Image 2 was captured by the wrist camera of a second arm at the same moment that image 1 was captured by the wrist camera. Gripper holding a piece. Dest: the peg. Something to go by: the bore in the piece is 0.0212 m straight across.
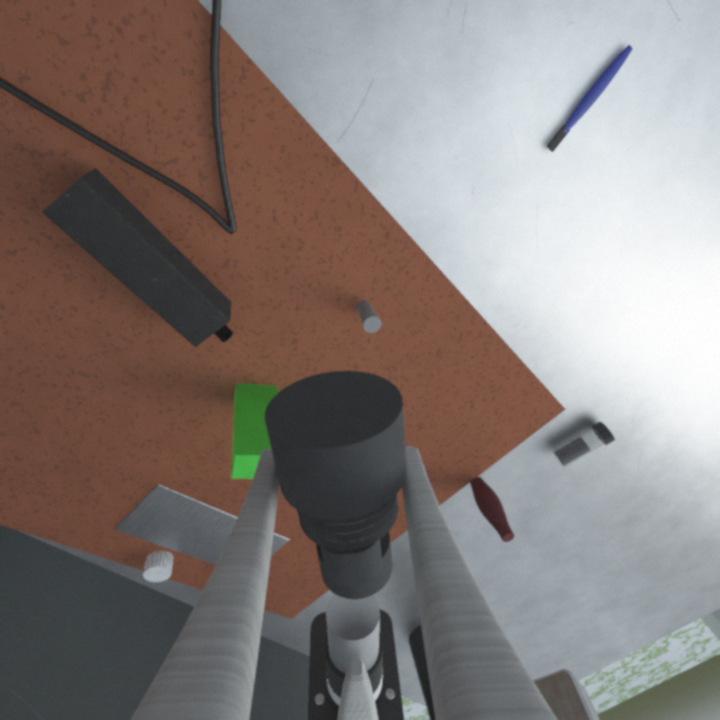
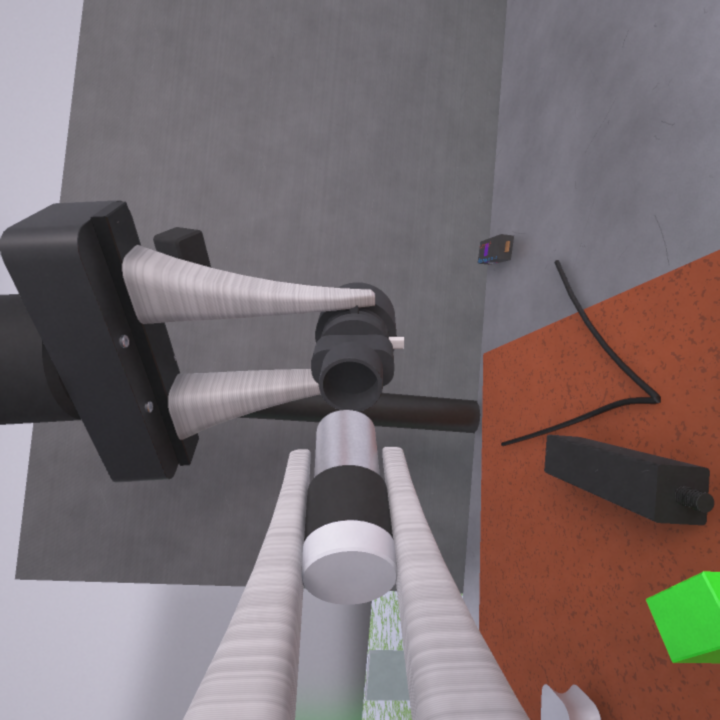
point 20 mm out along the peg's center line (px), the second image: [345, 396]
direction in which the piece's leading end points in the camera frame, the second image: [-0.05, 0.47, -0.88]
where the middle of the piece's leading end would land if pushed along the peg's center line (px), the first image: [357, 605]
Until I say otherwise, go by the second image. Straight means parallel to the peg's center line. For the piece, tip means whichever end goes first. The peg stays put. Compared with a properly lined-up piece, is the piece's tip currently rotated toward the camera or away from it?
The tip is rotated 5° toward the camera.
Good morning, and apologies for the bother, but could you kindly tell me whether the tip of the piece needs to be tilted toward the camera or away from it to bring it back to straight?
Away
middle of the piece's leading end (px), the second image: [350, 386]
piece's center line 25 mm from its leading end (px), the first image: [349, 513]
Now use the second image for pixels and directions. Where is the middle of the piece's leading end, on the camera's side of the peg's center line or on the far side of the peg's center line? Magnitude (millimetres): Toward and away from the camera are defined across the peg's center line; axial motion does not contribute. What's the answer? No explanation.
1.7 mm to the camera's side
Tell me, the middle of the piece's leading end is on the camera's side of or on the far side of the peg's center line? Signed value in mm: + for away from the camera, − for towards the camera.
-1.7
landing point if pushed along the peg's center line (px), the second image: [352, 428]
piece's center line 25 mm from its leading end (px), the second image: [353, 355]
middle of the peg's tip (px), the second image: [345, 432]
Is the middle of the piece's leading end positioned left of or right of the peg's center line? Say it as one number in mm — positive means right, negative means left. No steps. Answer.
2.2
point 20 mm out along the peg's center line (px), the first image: [352, 579]
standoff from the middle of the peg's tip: 24.0 mm
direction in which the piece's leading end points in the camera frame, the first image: [0.10, 0.89, 0.45]
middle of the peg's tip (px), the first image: [353, 612]
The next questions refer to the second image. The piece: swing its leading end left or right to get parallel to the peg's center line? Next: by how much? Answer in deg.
5° right
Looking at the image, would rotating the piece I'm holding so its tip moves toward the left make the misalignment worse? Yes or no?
Yes
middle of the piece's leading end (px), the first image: [356, 566]
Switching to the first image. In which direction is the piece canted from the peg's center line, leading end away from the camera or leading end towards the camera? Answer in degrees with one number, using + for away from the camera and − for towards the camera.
-4
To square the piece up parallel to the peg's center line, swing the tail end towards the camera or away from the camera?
towards
